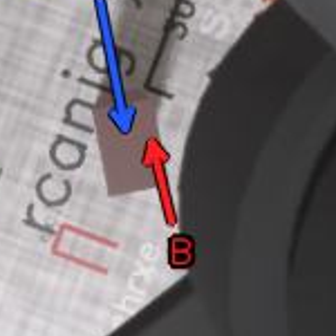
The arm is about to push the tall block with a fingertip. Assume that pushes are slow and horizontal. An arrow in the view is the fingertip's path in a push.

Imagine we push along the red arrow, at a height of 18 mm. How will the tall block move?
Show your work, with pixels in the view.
The push goes from [171, 222] to [152, 142].
In the view, it goes mostly up.
The center of mass is at [126, 132]. Projected to the push's height, it's at [124, 124].
The push's line passes right of the center of mass.
Pushing up, right of the center of mass, turns it counterclockwise.
Answer: It slides, and turns counterclockwise by about 10° (seen from above).
